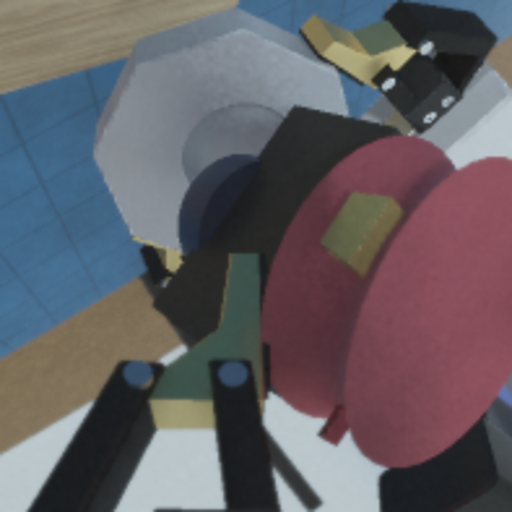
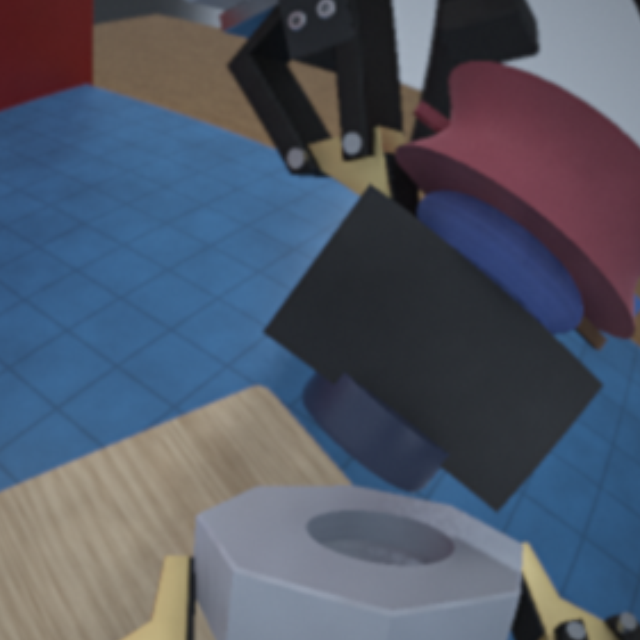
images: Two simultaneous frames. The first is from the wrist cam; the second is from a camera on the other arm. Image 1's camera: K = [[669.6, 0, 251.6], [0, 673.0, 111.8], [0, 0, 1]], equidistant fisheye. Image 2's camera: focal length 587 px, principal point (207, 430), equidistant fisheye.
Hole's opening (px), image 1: (241, 157)
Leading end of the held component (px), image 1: (230, 215)
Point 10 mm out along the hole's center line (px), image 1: (246, 176)
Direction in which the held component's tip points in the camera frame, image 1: [-0.59, -0.15, 0.79]
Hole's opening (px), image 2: (380, 534)
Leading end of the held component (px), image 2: (360, 441)
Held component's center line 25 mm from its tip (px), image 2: (438, 344)
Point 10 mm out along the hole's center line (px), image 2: (388, 489)
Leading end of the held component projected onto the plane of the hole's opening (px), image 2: (347, 532)
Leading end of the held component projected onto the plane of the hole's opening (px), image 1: (222, 173)
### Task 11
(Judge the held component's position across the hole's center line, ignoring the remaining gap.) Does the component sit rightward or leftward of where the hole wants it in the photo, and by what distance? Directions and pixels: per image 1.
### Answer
Leftward, 6.2 mm
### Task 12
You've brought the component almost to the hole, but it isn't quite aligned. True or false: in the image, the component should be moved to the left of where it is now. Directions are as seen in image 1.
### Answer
False
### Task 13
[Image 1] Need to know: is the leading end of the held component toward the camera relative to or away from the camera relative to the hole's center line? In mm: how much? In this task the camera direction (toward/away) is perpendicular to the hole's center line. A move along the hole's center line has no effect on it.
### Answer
3.8 mm away
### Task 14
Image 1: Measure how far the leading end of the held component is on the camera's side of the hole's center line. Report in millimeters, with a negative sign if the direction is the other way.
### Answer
-3.8
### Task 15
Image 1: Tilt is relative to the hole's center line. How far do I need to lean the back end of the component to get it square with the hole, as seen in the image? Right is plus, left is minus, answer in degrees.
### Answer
-31°
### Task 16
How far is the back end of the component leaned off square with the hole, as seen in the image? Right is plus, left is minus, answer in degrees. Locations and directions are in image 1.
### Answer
31°
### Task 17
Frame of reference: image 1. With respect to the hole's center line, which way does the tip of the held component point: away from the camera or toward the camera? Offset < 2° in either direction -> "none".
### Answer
Away
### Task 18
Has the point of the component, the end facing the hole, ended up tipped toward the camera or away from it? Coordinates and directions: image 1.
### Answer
Away from it
